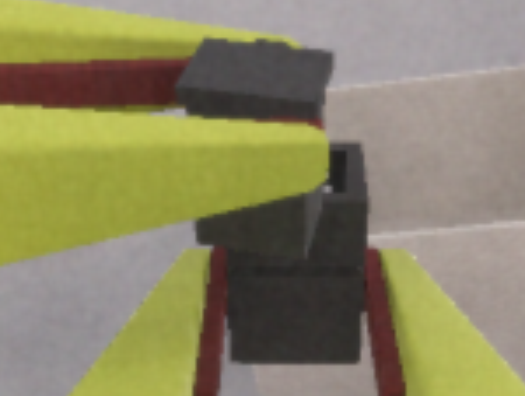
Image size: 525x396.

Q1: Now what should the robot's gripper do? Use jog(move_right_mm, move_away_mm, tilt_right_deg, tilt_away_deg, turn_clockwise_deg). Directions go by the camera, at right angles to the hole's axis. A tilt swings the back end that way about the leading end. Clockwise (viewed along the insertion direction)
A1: jog(3.8, 12.1, 0, 5, -13)
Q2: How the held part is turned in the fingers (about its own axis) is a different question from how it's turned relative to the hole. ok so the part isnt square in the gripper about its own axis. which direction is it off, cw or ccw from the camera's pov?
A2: cw
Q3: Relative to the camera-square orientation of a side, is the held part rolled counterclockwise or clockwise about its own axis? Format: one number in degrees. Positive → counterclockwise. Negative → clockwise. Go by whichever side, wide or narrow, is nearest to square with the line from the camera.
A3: -15
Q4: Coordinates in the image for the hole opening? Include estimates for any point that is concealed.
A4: x=296, y=170
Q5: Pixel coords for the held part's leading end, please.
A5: x=260, y=227
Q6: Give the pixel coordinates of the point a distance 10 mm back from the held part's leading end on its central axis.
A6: x=258, y=145
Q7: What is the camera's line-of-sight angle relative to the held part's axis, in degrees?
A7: 51
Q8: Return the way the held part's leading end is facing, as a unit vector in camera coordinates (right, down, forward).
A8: [0.01, 0.79, 0.61]
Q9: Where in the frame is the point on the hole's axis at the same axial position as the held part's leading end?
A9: x=296, y=166
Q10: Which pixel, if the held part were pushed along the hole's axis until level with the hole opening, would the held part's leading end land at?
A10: x=260, y=231
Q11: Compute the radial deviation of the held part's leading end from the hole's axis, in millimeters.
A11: 13
